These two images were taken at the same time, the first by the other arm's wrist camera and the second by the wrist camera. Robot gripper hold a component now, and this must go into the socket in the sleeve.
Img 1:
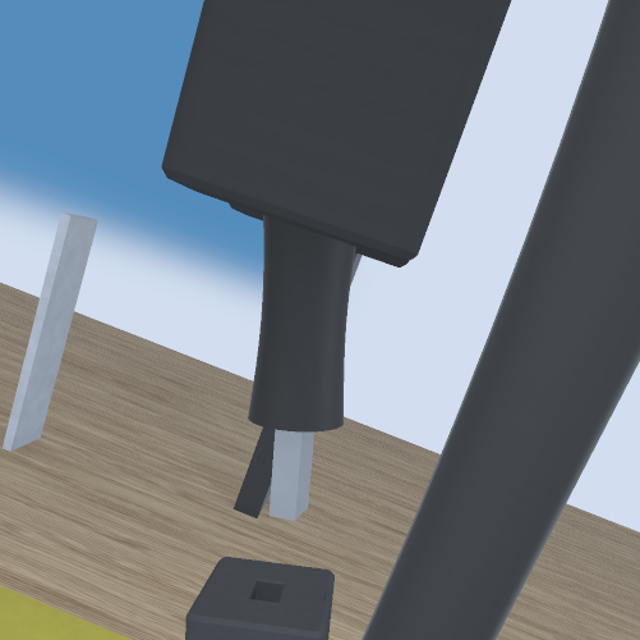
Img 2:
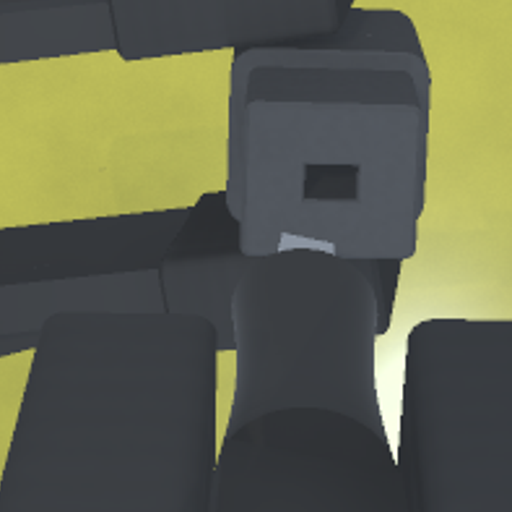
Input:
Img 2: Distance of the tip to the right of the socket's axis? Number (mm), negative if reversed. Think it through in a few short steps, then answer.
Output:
Tip at (304, 253), socket at (331, 183)
Gap along the axis ≈ 8.7 mm
Pushed straight in, it lands at (303, 204)
Its miss has a component of 28.3 px to the left
Scale that way ≈ 13.27 px/mm
Offset = 28.3 / 13.27 = 2.1 mm
Answer: -2.1

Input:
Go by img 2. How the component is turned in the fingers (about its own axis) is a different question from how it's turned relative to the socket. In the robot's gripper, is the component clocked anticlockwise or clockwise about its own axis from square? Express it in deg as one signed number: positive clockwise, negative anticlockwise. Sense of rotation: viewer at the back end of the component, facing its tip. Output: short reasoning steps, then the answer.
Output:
Across its tip, its midline runs from (278, 248) to (329, 258)
Square in the fingers, that would run from (277, 252) to (330, 254)
So it's rolled about 11° clockwise
Answer: 11

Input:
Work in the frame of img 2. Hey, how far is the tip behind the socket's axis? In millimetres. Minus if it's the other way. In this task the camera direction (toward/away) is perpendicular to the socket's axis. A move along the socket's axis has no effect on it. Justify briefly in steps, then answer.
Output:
Img 2: tip at (304, 253), socket at (331, 183)
Img 1: tip at (288, 512), socket at (266, 590)
Let g be the gap along the axis, d the offset away from img 2's camera, and s the offset to the right in img 2
s ≈ -2.1 mm
In img 2 it looks 4.6 mm out along the axis: 0.36 g + 0.93 d + 0.03 s = 4.6
In img 1 it looks 6.8 mm out along the axis: 0.89 g - 0.03 d + 0.45 s = 6.8
Solving: g = 8.8 mm, d = 1.6 mm
Answer: 1.6

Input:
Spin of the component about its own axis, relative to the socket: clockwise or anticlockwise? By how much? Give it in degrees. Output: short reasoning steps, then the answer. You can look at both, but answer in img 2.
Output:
Across its tip, its midline runs from (278, 248) to (329, 258)
Matched to the socket, that would run from (277, 252) to (330, 254)
So it's rolled about 11° clockwise
Answer: clockwise, 11 degrees
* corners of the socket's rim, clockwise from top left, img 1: (256, 579), (284, 582), (277, 601), (248, 597)
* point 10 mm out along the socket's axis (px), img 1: (274, 489)
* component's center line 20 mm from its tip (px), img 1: (307, 280)
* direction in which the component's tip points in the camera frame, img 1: [-0.08, 0.97, 0.24]
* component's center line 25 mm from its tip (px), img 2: (306, 459)
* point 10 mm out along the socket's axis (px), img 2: (334, 237)
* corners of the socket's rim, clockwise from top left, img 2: (305, 165), (358, 166), (356, 201), (304, 199)
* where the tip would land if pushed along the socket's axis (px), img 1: (281, 602)
